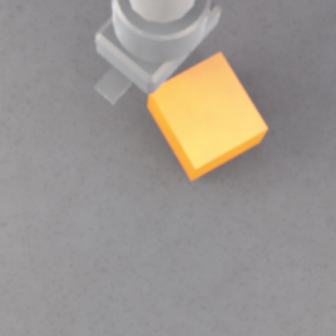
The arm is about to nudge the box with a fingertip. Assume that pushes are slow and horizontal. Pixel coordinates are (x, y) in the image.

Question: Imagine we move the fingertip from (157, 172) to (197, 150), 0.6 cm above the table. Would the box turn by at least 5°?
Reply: Yes
